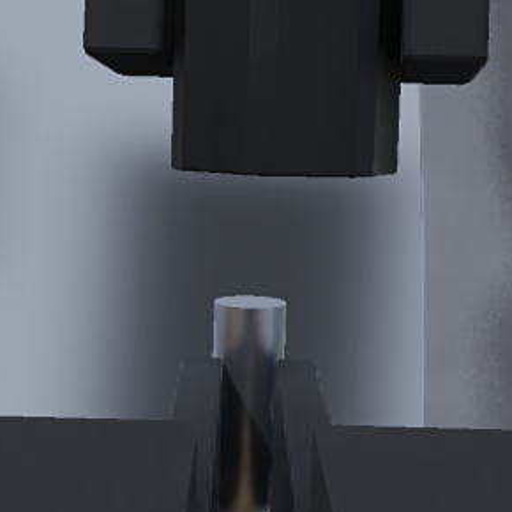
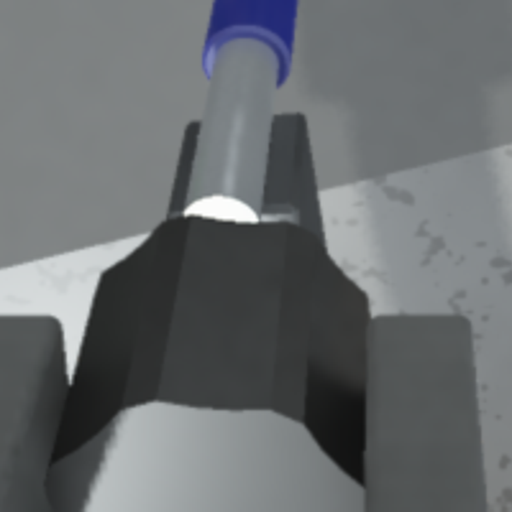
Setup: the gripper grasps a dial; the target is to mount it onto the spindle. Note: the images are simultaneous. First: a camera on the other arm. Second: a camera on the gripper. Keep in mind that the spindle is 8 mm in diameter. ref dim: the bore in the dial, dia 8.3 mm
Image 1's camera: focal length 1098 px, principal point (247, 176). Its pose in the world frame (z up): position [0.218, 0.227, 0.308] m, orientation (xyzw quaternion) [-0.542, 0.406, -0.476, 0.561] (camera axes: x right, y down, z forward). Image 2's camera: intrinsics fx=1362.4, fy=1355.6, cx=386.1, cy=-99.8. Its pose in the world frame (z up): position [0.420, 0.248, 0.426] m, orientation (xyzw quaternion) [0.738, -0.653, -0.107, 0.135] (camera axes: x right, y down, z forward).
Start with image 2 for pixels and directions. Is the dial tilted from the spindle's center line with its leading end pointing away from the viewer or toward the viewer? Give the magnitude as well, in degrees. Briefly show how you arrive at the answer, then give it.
Leading end at (232, 315)
20 mm back along its center line: (207, 496)
If it were straight, that would be at (207, 496)
The difference has a component of 0.0 px toward the viewer
At about 8.33 px/mm, that's 0.0 / 8.33 = 0.0 mm
Its tail end leans asin(0.0 / 20) = 0° that way
Answer: 0°
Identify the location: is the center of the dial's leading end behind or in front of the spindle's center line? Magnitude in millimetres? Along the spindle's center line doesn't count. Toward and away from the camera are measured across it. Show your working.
Image 2: leading end at (232, 315), spindle at (220, 227)
Image 1: leading end at (281, 170), spindle at (250, 301)
Let g be the gap along the axis, d the offset away from image 2's camera, and s the offset to the right in image 2
s ≈ 2.4 mm
In image 2 it looks 7.8 mm out along the axis: 0.67 g + 0.74 d - 0.01 s = 7.8
In image 1 it looks 14.9 mm out along the axis: 0.99 g - 0.16 d - 0.04 s = 14.9
Solving: g = 14.7 mm, d = -2.7 mm
Answer: 2.7 mm in front
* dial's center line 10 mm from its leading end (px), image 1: (284, 82)
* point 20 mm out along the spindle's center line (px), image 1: (255, 123)
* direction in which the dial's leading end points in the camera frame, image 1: [-0.03, 1.00, 0.06]
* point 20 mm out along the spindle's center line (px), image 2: (196, 376)
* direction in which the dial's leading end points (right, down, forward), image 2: [0.00, -0.47, 0.88]
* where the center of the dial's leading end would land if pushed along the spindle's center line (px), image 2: (246, 210)
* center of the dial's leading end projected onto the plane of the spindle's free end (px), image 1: (277, 299)
